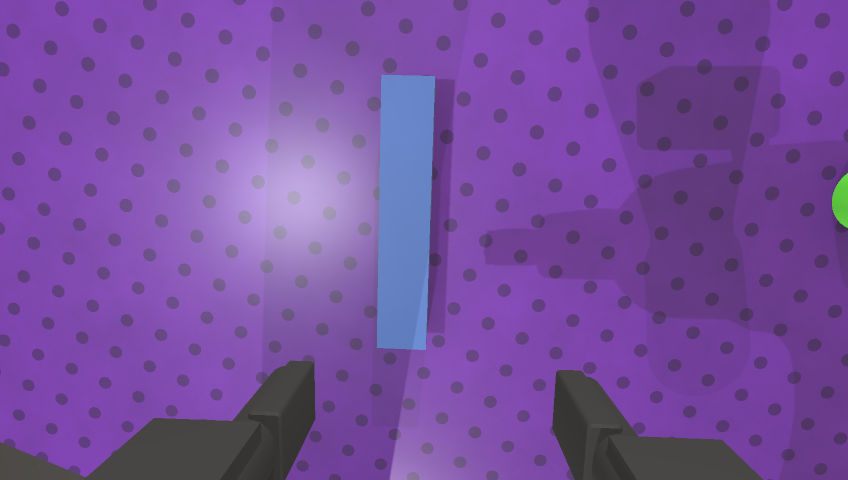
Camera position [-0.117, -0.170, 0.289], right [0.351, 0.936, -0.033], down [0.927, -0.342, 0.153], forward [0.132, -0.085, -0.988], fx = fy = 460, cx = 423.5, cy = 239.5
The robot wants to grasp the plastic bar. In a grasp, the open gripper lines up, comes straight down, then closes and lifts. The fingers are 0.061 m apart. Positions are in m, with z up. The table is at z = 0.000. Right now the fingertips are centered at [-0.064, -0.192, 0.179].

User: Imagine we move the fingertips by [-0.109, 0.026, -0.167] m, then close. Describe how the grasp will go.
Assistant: It's held firmly, and lifts cleanly.

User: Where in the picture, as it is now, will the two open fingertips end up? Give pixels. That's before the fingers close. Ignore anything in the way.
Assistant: [361, 74] and [466, 75]

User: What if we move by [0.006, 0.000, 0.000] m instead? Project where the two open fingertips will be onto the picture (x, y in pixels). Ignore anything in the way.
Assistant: [323, 411] and [560, 419]

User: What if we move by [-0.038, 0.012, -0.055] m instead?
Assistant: [347, 216] and [516, 220]

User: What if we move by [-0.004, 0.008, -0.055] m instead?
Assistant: [368, 304] and [532, 309]

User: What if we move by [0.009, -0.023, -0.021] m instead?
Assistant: [276, 406] and [474, 414]

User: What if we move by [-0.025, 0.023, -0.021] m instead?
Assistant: [373, 257] and [584, 263]

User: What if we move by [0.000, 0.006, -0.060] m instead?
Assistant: [372, 311] and [531, 316]

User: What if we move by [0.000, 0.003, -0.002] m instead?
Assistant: [326, 384] and [562, 393]

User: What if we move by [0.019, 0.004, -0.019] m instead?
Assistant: [368, 412] and [570, 420]
